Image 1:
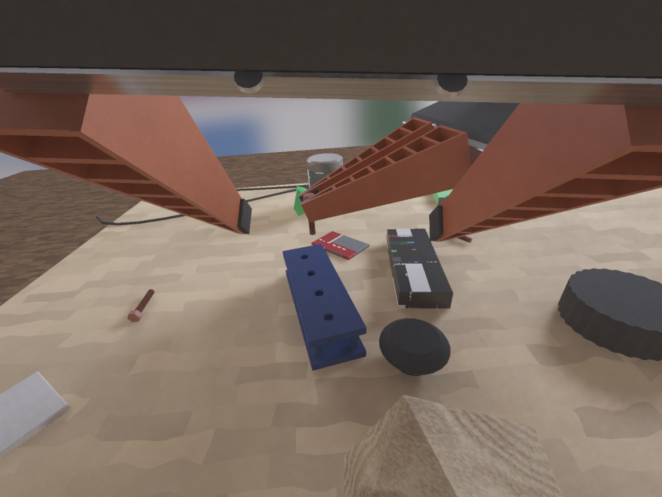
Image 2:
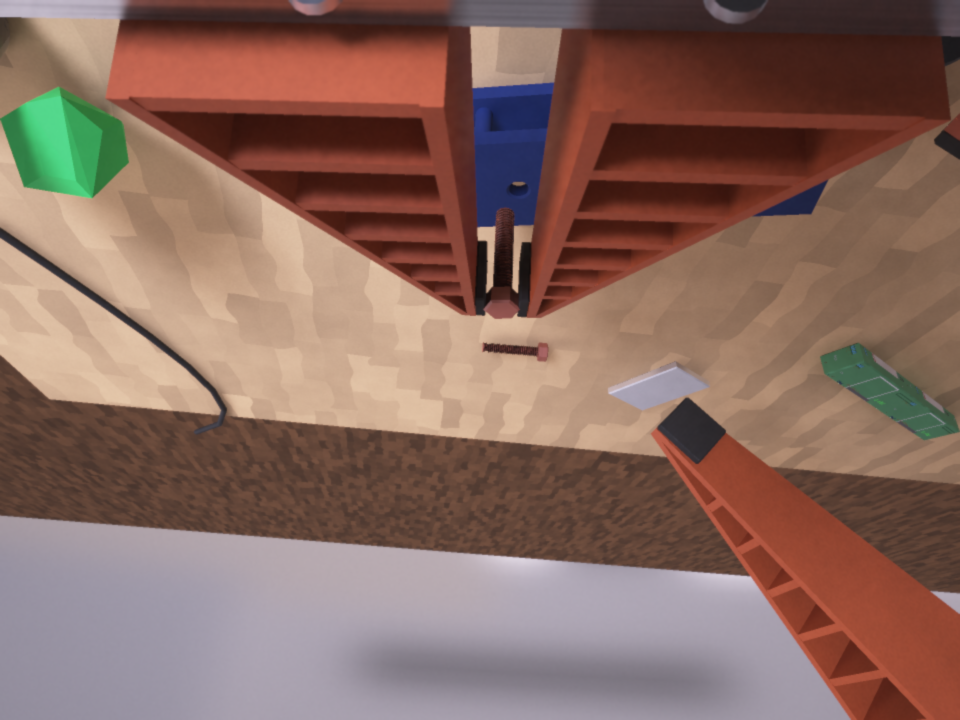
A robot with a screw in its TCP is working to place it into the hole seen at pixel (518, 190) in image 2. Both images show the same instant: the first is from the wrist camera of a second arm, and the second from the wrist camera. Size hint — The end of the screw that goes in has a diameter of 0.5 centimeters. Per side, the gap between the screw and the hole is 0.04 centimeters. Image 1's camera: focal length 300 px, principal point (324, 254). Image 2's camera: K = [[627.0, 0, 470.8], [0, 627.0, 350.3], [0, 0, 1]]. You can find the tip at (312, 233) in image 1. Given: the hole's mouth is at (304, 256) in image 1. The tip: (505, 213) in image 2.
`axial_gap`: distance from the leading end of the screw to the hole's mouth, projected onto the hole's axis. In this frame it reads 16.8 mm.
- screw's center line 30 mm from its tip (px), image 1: (309, 196)
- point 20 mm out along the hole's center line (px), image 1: (301, 233)
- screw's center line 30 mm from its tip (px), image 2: (501, 307)
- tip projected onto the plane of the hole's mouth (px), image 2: (506, 168)
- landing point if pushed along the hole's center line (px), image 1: (314, 252)
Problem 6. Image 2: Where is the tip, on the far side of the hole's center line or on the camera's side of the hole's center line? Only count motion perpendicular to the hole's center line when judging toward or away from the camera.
camera's side
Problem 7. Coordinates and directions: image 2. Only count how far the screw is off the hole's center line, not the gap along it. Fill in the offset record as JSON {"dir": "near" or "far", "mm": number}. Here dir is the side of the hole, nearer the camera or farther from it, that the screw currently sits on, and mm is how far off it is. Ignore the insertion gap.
{"dir": "near", "mm": 8.5}
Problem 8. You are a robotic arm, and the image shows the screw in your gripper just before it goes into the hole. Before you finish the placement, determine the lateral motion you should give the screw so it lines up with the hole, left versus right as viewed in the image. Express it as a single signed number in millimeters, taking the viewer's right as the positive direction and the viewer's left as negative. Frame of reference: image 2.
+3.5 mm
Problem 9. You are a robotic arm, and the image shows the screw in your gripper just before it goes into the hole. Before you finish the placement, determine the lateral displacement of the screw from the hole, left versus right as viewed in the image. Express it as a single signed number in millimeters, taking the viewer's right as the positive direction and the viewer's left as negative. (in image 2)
-3.5 mm
